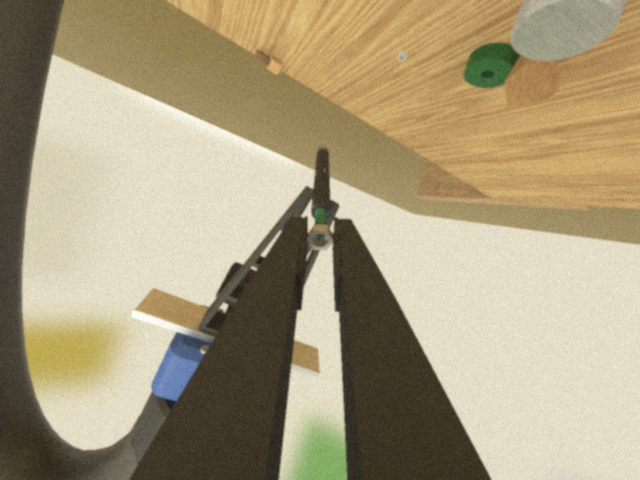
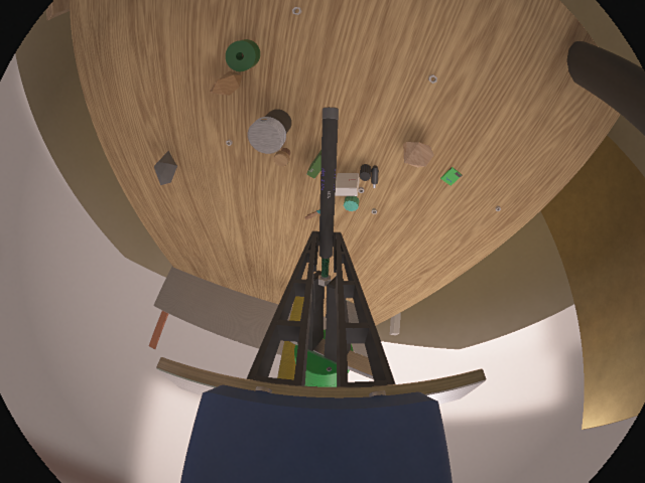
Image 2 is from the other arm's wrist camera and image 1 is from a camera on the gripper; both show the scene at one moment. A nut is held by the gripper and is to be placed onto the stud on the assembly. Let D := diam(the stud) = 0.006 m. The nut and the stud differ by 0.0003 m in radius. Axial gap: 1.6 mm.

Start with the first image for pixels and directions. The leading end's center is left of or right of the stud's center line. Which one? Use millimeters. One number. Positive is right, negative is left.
0
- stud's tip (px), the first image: [320, 232]
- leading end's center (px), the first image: [320, 234]
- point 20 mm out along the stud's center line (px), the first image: [319, 261]
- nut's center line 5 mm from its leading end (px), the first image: [319, 240]
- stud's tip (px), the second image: [324, 275]
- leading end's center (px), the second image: [324, 277]
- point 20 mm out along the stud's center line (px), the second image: [324, 295]
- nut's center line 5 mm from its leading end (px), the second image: [324, 282]
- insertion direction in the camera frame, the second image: [0.03, -0.92, -0.40]
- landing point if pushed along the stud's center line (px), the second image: [324, 275]
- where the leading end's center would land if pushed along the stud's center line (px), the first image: [320, 231]
